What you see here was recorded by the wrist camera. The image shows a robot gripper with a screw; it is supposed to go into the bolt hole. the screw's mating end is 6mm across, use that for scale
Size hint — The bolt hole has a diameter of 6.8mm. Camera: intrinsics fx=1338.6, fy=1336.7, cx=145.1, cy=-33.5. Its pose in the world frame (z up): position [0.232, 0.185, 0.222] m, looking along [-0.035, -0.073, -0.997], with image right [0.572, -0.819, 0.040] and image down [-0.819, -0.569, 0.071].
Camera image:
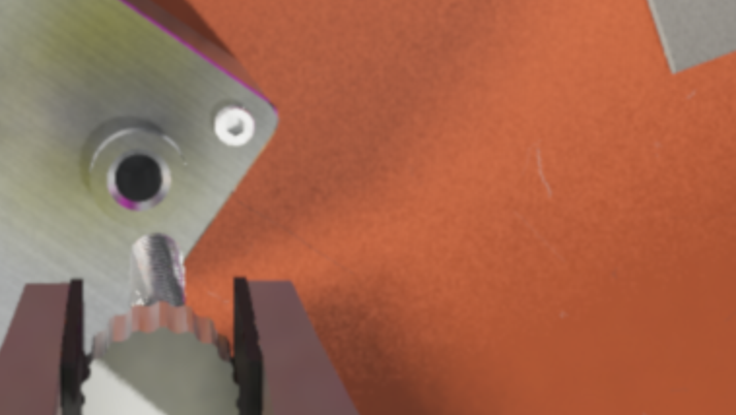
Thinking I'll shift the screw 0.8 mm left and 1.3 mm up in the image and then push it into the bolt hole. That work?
No. Swing the screw's tail end 7° up in the image, pivoting on its tip. Then make that move, and guide it straight in.

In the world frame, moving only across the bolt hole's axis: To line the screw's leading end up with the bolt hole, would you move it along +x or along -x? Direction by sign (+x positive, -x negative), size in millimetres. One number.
0.6

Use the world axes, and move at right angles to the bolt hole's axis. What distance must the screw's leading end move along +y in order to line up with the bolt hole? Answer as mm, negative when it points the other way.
1.4

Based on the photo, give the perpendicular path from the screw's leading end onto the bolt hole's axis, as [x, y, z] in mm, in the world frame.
[0.6, 1.4, 0.0]

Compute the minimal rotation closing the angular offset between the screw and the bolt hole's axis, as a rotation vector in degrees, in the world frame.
[-2, 7, 0]

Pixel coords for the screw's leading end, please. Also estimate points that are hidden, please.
(156, 256)

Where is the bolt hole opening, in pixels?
(138, 179)

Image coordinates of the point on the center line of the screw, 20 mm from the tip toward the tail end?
(158, 337)

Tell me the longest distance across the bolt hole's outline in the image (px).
49

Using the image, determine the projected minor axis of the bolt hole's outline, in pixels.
48

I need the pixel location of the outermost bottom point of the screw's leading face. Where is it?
(155, 280)

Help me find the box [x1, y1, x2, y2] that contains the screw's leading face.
[130, 232, 181, 279]

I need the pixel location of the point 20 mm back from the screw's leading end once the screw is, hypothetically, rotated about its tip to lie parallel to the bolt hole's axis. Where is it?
(165, 314)

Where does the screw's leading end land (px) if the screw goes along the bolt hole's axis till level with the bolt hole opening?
(144, 189)
